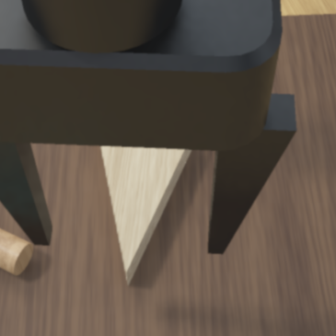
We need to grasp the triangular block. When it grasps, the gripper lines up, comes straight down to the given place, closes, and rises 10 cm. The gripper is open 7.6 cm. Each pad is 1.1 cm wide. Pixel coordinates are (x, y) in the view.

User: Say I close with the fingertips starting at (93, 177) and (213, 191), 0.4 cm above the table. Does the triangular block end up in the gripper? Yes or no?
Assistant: Yes
